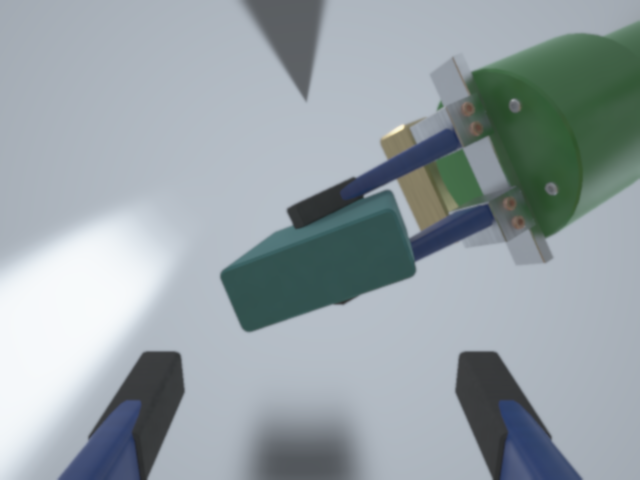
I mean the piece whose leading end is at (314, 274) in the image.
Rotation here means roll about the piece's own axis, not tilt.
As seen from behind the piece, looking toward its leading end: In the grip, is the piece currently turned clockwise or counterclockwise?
Counterclockwise
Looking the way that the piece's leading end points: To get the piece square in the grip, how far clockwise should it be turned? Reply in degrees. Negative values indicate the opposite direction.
+4
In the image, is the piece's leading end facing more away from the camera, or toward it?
Toward
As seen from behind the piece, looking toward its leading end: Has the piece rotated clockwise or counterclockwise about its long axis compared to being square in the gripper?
Counterclockwise
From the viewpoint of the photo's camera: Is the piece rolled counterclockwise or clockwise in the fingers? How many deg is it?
4 deg clockwise
